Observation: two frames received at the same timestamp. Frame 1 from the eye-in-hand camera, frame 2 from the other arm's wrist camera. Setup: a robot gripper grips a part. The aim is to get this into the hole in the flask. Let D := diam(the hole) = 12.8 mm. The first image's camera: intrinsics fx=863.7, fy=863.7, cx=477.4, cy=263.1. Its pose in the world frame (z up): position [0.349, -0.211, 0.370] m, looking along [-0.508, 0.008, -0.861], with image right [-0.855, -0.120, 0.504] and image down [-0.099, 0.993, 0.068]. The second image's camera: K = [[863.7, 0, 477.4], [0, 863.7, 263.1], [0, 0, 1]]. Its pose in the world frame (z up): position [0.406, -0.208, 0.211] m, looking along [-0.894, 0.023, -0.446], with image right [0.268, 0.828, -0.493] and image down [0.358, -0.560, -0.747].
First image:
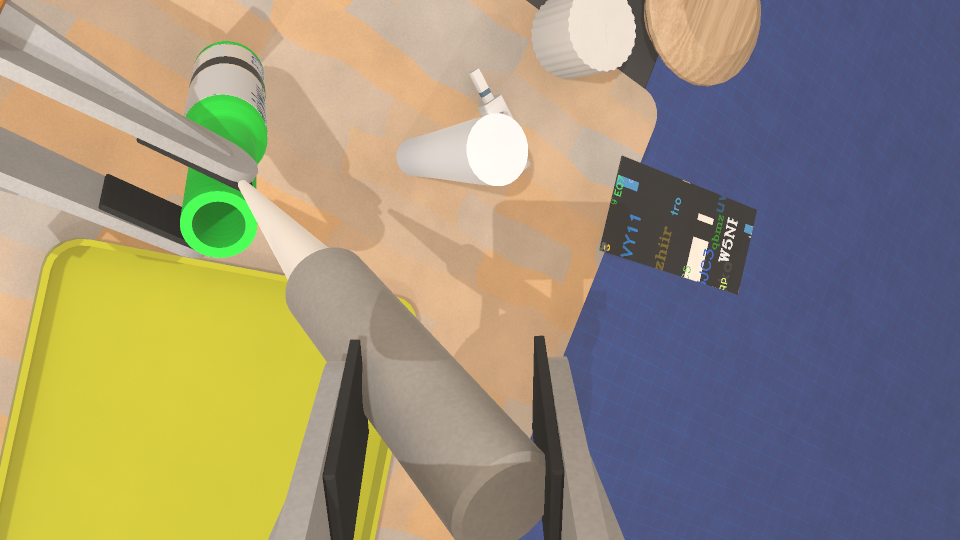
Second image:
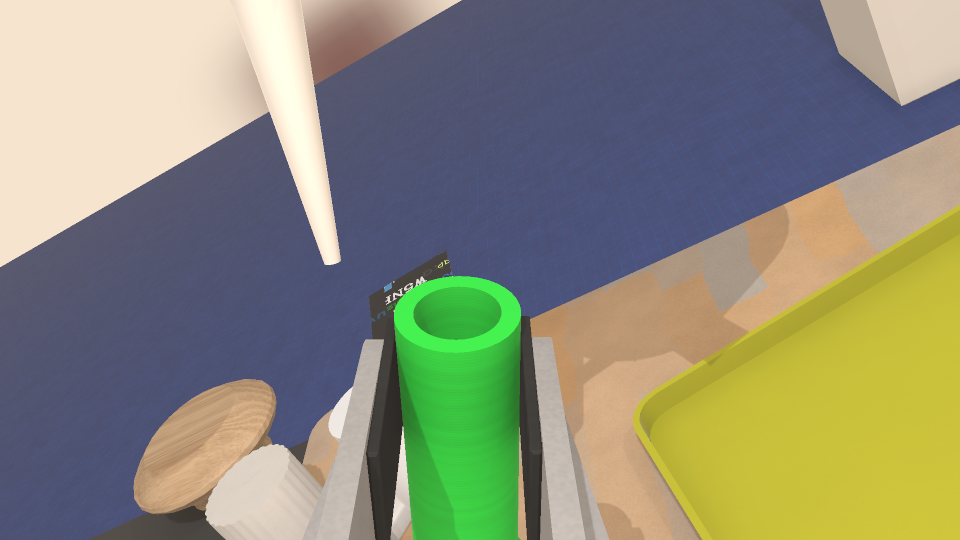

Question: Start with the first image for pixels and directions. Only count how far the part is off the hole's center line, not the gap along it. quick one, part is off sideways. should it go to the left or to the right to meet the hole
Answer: to the left
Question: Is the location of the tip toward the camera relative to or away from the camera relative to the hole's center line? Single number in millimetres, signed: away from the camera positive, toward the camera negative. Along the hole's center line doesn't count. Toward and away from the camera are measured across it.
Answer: -16
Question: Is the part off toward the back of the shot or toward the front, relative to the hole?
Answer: Toward the front
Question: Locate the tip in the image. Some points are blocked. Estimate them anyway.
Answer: (242, 184)
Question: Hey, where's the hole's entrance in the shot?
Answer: (218, 225)
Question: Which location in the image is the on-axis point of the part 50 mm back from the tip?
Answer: (322, 280)
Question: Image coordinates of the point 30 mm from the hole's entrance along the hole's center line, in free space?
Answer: (214, 285)
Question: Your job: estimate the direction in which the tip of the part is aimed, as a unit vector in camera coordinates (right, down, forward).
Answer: [-0.50, -0.43, 0.75]
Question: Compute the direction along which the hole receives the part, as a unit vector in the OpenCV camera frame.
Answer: [-0.22, -0.48, 0.85]
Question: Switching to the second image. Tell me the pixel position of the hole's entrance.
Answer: (457, 312)
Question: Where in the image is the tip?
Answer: (332, 261)
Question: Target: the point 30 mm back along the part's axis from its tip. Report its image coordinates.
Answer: (275, 38)
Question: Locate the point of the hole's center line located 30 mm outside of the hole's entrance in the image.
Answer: (450, 120)
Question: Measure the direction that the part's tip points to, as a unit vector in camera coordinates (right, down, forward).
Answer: [0.18, 0.93, 0.32]
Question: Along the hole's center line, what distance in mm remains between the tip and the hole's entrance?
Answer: 11 mm
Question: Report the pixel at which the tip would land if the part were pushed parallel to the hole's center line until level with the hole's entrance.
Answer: (340, 324)
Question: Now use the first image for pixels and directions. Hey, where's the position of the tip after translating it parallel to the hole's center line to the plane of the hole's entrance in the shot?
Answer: (243, 166)
